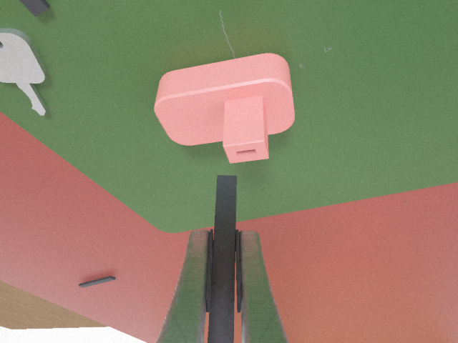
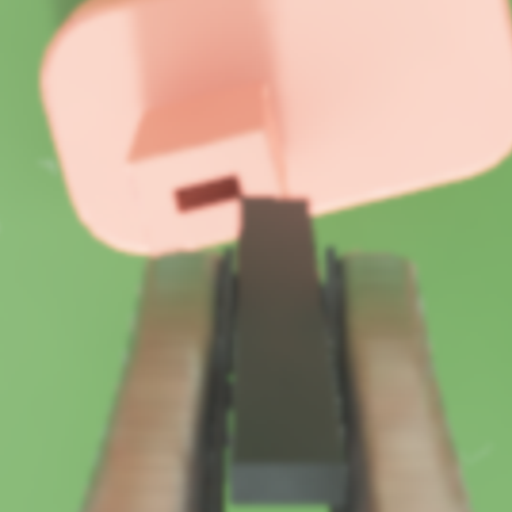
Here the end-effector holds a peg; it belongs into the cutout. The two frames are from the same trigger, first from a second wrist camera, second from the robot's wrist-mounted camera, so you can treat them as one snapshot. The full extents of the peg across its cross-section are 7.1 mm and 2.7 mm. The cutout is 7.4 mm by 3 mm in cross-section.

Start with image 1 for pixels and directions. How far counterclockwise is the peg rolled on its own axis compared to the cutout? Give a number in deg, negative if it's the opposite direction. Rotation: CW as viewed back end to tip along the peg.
-14.9
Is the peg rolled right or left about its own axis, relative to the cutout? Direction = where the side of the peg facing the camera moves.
Right
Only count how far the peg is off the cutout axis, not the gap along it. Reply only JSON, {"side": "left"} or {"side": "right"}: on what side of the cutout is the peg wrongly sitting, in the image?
{"side": "left"}
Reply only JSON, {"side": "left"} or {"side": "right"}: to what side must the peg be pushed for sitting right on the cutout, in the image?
{"side": "right"}
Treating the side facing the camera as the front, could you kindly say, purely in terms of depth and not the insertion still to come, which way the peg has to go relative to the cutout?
Toward the front
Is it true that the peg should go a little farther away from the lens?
No
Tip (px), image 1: x=226, y=177
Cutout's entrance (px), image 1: x=246, y=152
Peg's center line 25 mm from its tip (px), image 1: x=224, y=241
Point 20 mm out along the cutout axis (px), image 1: x=246, y=198
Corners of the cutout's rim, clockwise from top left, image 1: x=235, y=151, x=255, y=149, x=256, y=154, x=237, y=156
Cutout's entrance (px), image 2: x=208, y=194
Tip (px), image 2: x=274, y=208
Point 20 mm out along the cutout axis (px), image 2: x=201, y=256
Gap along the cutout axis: 10.3 mm
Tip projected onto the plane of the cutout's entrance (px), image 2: x=273, y=179
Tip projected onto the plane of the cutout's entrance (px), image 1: x=227, y=155
